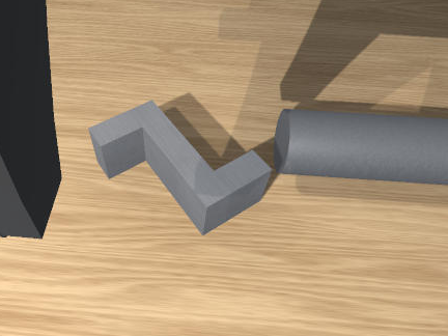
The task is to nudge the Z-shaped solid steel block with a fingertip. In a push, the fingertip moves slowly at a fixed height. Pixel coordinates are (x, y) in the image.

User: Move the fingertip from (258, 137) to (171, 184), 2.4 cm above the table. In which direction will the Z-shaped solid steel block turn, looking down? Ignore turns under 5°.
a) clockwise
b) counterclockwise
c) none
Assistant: a
